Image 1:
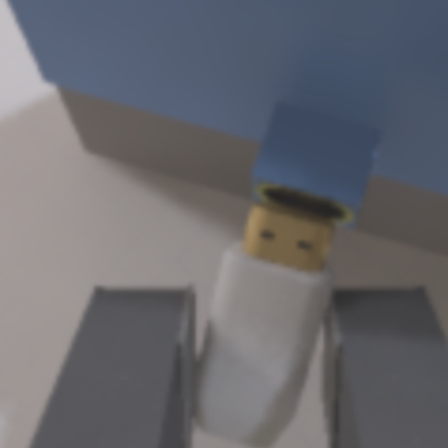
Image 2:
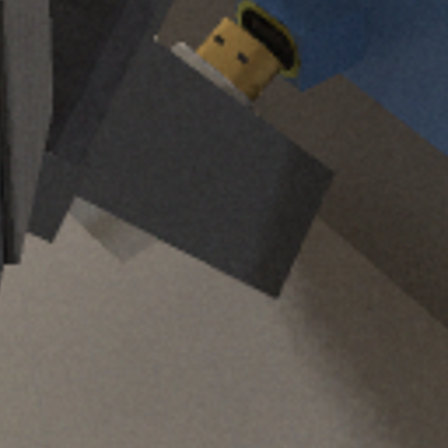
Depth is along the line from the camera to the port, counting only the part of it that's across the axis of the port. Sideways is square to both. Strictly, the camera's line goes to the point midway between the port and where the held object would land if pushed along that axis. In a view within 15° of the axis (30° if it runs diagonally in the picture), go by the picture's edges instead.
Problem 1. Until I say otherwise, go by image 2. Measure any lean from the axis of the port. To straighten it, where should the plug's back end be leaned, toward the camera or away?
It should be leaned toward the camera.
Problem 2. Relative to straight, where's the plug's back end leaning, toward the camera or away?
It's leaning away from the camera.
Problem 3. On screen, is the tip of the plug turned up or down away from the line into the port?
up
